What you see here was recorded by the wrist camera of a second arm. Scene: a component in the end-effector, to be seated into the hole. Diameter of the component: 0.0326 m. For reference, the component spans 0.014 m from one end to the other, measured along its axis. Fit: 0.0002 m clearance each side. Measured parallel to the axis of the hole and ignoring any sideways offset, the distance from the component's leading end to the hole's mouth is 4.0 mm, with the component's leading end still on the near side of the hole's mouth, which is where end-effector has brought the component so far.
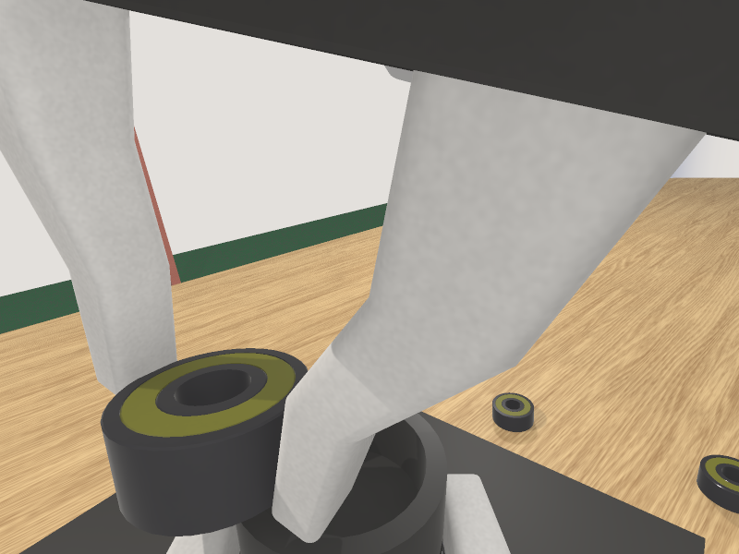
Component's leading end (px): (224, 456)
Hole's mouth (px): (340, 455)
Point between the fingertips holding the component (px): (217, 426)
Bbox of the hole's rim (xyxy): [252, 401, 426, 536]
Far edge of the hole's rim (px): (325, 403)
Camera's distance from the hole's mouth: 8.2 cm
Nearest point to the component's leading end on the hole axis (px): (339, 438)
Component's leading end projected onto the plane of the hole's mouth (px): (227, 473)
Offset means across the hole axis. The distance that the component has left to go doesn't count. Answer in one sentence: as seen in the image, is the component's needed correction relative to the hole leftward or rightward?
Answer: Its needed correction is rightward.
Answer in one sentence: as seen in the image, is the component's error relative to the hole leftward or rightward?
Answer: Its error is leftward.
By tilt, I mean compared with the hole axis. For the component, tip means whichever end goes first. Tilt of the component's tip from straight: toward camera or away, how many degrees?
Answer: Toward, 6°
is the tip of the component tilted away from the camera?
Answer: no
